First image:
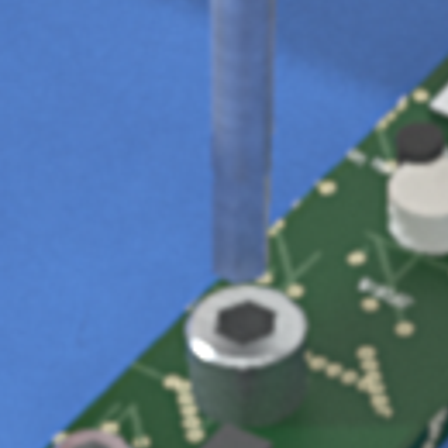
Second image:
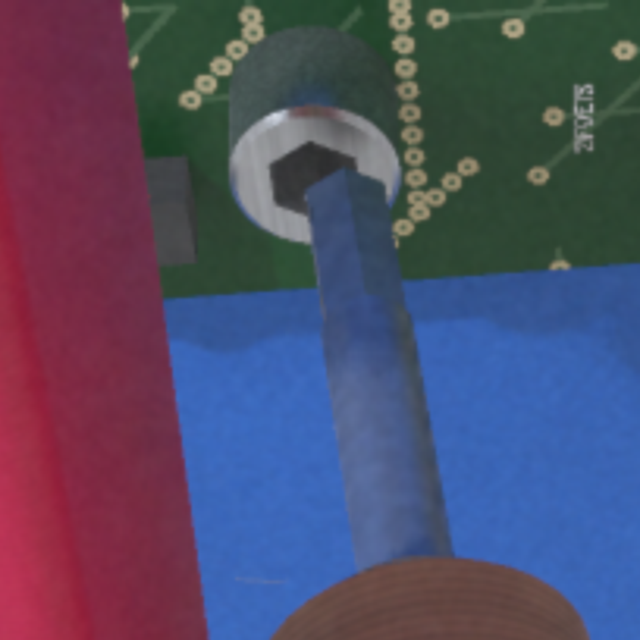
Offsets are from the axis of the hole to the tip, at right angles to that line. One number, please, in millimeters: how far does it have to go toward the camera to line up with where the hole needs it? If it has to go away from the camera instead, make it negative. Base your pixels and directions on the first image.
+2.4 mm

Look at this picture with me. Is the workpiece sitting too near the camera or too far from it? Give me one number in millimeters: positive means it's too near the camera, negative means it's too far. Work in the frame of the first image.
-2.4 mm

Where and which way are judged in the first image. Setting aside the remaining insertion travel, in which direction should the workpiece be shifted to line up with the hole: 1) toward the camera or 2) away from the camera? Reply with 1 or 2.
1

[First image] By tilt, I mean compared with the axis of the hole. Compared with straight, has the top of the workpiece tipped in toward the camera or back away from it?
It has tipped 4 degrees back away from the camera.

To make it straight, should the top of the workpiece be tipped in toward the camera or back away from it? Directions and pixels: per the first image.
It should be tipped 4 degrees in toward the camera.

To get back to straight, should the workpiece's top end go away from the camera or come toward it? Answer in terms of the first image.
Toward

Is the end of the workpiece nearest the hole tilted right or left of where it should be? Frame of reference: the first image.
left

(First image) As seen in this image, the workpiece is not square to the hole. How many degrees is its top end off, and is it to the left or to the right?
3 degrees, to the right

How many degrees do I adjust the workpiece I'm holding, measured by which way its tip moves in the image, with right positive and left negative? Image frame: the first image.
3°
